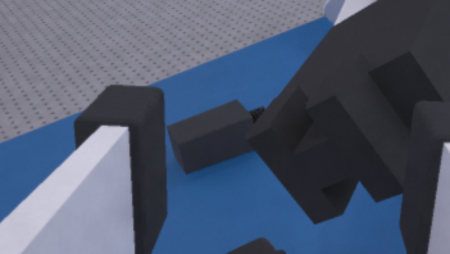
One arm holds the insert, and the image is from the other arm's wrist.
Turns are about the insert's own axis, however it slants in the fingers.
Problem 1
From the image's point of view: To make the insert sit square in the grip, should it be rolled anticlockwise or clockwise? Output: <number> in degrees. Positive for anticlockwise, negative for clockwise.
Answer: 16
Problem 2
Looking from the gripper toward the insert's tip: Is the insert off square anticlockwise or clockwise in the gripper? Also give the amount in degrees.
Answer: 16° anticlockwise
